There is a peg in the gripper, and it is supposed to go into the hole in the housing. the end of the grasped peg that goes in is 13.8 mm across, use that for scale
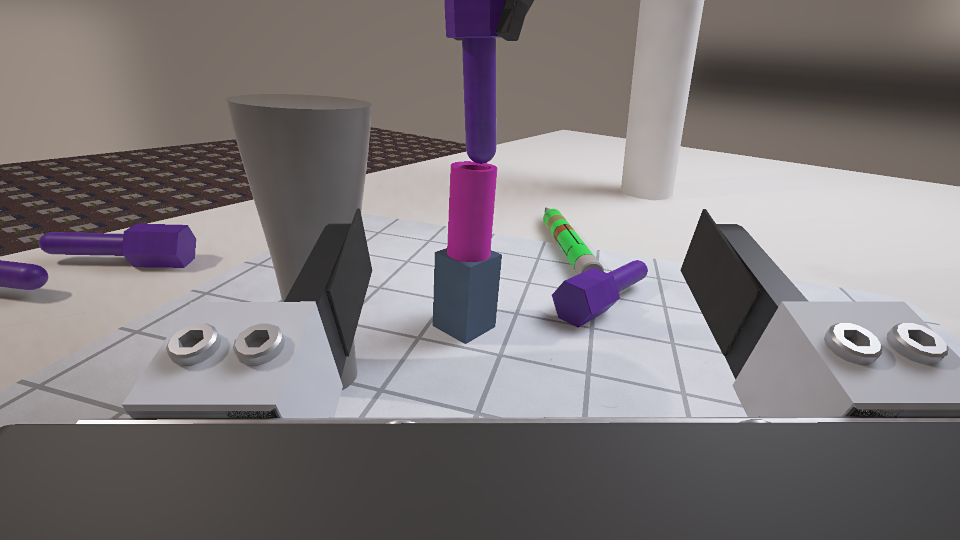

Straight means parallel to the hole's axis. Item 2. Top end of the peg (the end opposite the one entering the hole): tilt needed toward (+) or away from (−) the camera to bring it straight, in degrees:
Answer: -3°
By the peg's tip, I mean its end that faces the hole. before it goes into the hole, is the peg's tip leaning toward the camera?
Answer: no
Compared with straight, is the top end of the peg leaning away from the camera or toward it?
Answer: Toward
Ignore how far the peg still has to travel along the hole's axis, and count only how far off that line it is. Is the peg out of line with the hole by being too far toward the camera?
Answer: Yes
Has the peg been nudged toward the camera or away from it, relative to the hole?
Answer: Toward it
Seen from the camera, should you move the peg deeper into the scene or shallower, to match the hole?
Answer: Deeper
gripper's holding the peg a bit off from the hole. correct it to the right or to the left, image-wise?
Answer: to the left
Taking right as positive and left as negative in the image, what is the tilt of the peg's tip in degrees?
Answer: 5°
